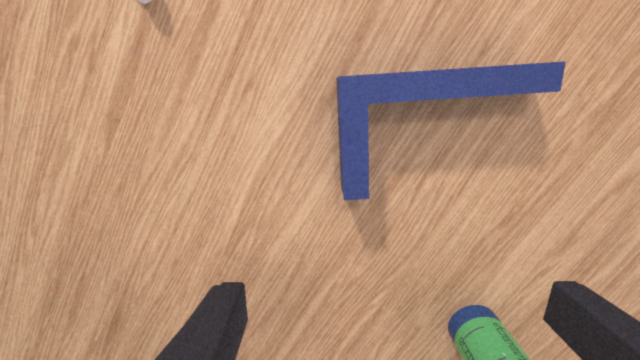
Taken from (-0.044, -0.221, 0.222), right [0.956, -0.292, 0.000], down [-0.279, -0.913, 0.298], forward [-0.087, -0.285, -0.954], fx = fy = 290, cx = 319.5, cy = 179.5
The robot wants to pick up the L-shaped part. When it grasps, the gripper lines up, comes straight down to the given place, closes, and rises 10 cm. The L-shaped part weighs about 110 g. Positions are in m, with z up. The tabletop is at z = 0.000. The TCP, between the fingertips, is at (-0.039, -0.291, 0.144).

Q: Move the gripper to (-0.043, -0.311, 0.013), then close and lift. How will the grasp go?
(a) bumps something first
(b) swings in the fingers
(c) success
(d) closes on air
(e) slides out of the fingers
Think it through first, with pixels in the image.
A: Open fingertips: (292, 206) and (418, 206)
Their height above the table: 0.013 m
Way in: clear.
Between the pads: nothing. They close 0.006 m to the side of it.
Answer: d

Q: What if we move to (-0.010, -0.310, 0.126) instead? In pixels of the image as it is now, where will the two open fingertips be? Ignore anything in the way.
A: (343, 290) and (592, 289)

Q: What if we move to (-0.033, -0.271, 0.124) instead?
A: (253, 217) and (518, 216)
